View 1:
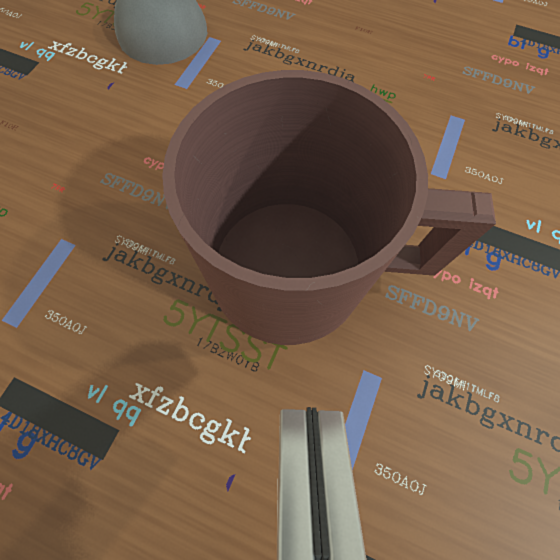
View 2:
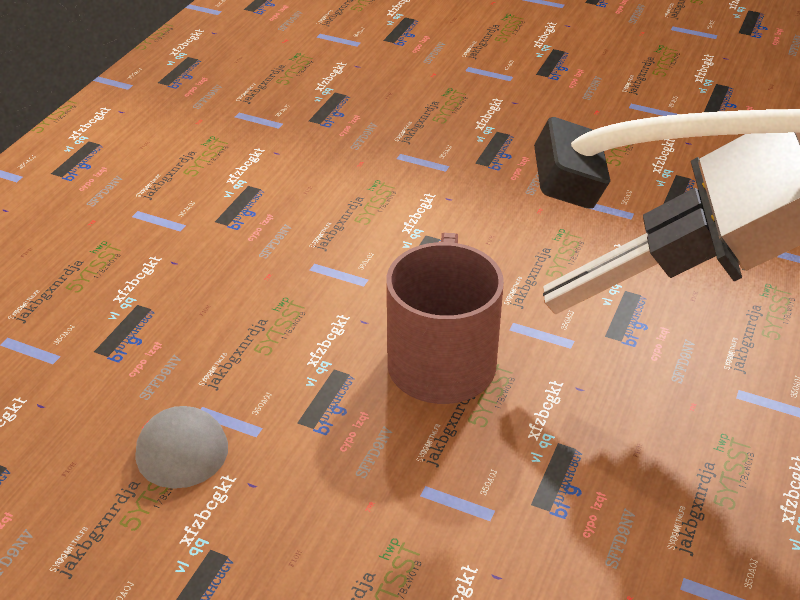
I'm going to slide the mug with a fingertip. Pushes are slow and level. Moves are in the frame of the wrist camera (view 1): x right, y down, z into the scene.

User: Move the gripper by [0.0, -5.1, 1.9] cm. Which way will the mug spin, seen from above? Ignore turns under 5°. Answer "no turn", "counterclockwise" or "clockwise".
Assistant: no turn

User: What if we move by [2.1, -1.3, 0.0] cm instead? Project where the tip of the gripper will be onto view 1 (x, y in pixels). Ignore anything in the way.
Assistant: [382, 379]

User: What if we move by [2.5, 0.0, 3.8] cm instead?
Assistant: [363, 384]
